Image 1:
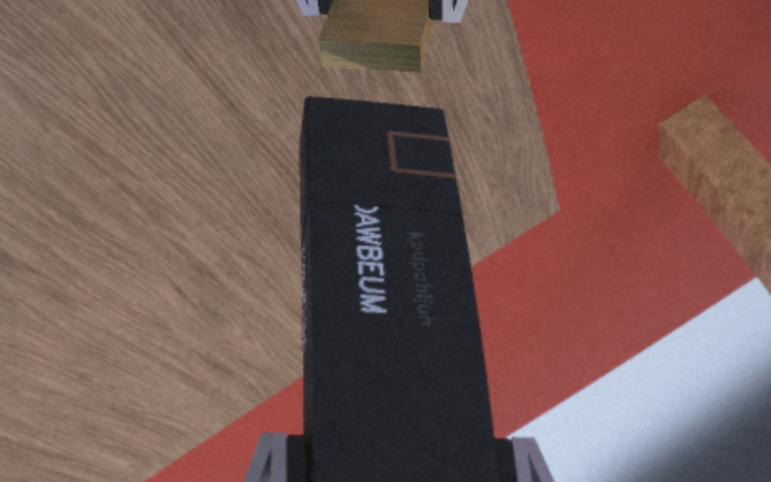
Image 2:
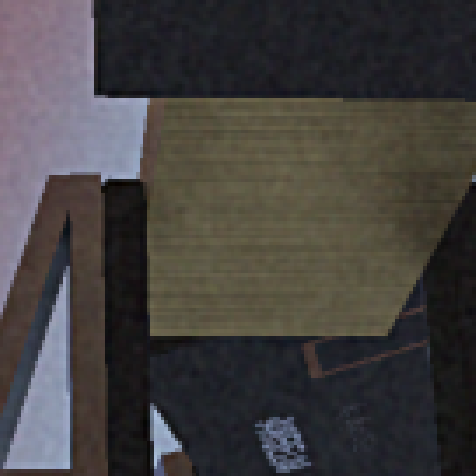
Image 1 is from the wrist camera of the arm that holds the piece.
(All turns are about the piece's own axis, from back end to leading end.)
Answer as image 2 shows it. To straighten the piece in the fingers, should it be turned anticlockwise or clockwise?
Clockwise
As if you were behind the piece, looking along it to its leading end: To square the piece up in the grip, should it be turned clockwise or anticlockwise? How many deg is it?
Anticlockwise, 4°
